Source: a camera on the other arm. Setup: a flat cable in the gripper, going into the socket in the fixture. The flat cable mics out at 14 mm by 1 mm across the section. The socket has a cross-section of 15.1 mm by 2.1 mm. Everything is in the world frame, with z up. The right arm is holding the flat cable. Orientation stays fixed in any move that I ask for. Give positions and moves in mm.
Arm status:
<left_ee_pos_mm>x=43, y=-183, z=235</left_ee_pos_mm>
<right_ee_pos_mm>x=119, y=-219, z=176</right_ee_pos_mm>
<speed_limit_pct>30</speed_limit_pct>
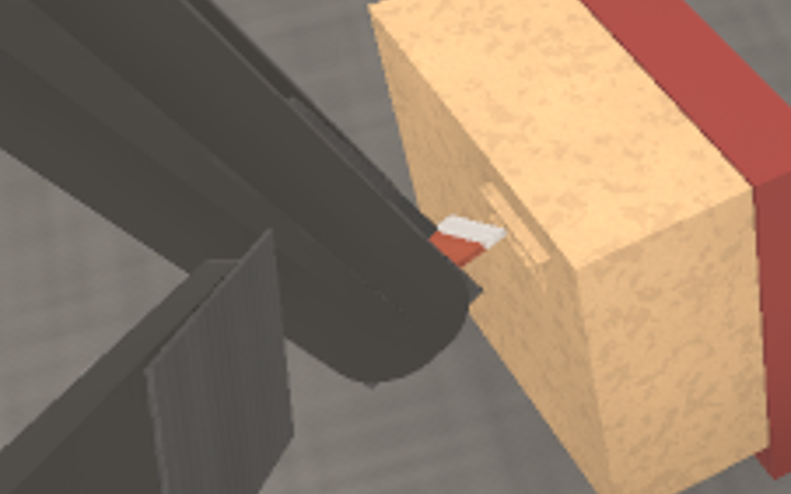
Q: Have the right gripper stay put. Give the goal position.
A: x=119, y=-219, z=176

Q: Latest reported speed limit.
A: 30%
